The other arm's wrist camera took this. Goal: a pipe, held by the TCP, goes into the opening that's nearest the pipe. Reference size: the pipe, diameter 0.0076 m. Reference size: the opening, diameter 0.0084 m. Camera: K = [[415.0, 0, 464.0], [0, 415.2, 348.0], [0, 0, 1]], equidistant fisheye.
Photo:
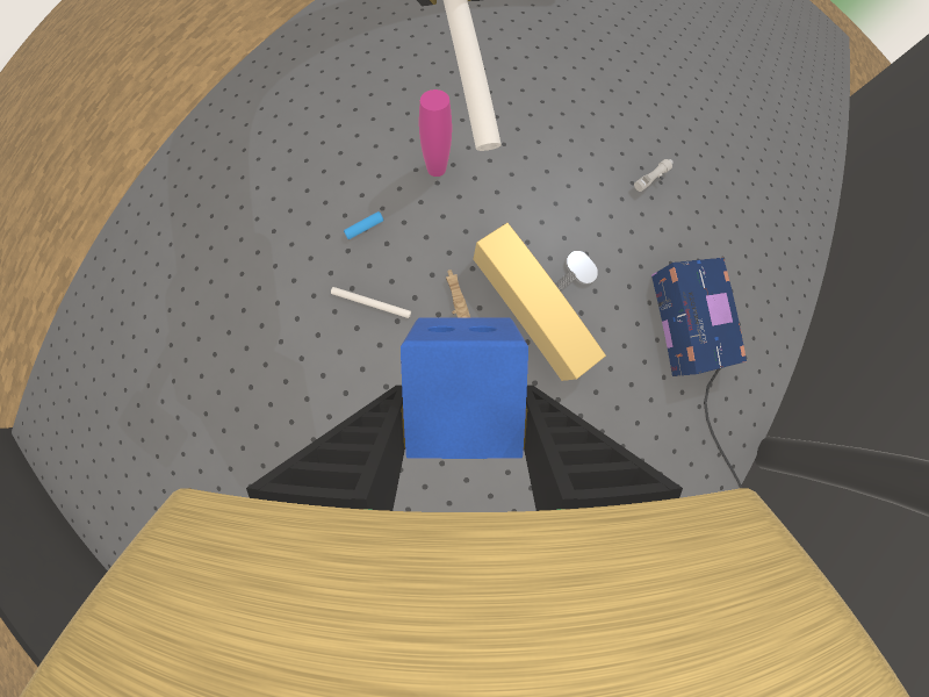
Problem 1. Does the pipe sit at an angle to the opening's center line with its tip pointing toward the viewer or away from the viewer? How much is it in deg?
Toward, 3°
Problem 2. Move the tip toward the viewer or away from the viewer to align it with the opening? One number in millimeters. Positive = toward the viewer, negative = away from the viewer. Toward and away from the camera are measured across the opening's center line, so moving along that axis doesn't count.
+1.1
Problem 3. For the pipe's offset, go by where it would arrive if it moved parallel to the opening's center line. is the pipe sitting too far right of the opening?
yes
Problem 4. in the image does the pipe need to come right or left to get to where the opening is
left
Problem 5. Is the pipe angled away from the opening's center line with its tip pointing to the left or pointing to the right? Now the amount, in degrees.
Right, 11°
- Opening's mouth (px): [482, 328]
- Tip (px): [488, 146]
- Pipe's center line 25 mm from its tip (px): [472, 74]
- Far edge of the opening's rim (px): [482, 326]
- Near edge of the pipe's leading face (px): [488, 143]
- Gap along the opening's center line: 55.2 mm
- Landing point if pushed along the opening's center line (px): [487, 328]
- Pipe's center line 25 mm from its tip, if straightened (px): [488, 71]
